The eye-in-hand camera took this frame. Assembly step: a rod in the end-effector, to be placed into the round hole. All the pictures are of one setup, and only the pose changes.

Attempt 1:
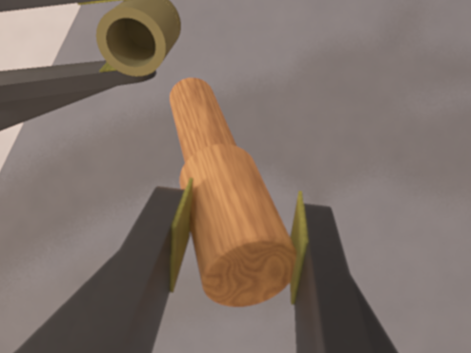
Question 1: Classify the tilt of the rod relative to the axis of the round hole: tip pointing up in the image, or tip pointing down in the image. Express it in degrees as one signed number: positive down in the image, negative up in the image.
-3

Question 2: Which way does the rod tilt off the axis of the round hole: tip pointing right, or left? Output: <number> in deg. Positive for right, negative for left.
-18

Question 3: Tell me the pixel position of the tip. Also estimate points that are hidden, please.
(191, 95)

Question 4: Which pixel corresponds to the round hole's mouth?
(131, 43)

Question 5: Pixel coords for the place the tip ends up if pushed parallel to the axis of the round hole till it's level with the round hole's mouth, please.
(197, 82)

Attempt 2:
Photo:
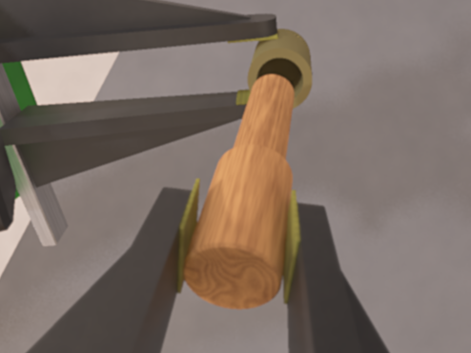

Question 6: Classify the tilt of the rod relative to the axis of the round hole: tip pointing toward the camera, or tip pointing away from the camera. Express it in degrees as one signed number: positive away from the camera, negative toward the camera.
-6

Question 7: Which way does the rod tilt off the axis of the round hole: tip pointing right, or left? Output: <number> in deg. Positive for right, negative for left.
2

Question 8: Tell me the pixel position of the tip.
(273, 92)

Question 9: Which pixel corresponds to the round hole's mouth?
(279, 80)

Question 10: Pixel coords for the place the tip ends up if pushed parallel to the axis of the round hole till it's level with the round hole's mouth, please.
(274, 82)

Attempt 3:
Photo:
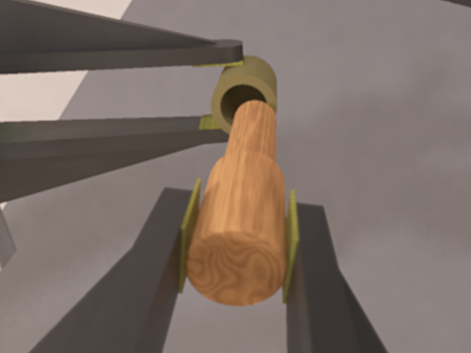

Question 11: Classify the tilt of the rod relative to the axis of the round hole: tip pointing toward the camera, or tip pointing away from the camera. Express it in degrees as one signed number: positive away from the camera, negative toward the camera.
1

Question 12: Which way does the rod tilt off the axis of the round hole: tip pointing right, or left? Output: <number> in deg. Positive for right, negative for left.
0

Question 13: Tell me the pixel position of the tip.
(255, 118)

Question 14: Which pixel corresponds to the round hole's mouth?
(243, 107)

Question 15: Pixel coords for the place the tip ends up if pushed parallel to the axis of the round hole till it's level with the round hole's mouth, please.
(255, 117)

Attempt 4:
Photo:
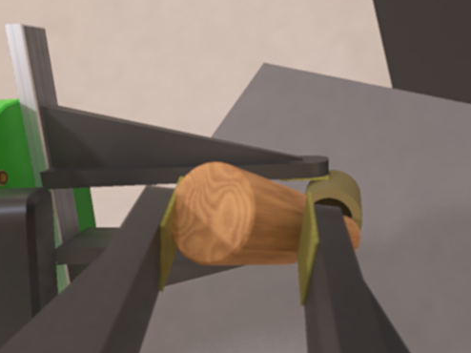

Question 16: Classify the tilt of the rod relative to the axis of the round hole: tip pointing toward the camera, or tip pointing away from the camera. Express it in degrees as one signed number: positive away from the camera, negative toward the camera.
23

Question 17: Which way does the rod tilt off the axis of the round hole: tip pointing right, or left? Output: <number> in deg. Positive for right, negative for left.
19

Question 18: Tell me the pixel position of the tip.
(342, 236)

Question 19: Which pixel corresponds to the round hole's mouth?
(329, 220)

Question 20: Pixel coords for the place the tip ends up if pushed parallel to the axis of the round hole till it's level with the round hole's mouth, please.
(342, 234)

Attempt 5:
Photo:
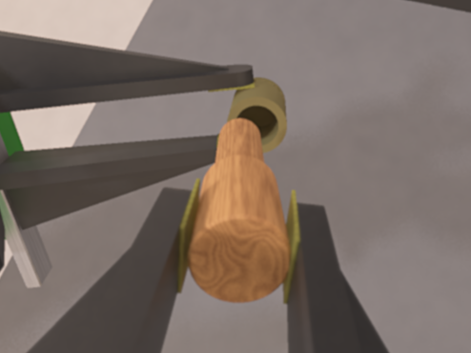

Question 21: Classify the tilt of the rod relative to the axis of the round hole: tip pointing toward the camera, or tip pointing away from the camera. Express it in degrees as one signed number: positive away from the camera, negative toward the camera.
6

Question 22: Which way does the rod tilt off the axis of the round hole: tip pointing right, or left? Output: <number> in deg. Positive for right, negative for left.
-3

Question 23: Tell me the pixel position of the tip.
(239, 136)

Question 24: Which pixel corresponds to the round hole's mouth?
(256, 126)

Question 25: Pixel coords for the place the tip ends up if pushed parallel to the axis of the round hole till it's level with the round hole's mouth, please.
(242, 123)

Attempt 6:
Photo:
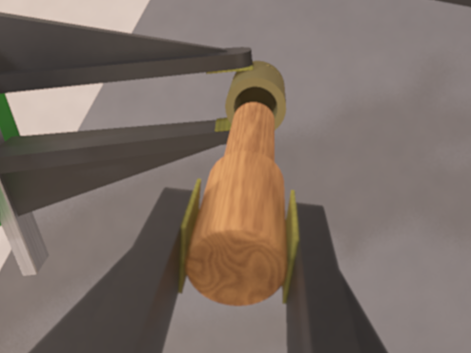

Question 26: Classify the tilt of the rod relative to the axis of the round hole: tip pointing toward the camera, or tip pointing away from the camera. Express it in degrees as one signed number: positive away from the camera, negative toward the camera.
0

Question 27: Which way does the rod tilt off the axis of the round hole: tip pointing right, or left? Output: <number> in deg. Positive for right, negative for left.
0

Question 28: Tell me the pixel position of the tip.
(254, 120)

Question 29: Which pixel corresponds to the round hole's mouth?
(255, 108)

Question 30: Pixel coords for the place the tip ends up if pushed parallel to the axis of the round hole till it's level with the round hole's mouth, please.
(255, 108)
